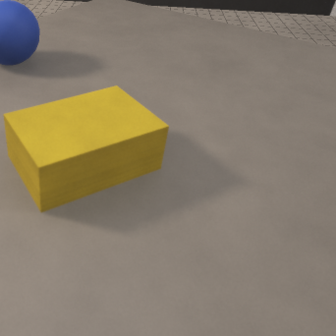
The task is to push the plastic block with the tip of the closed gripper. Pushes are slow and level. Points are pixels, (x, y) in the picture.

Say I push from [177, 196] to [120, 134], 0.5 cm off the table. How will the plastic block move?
It slides, and turns counterclockwise by about 45° (seen from above).
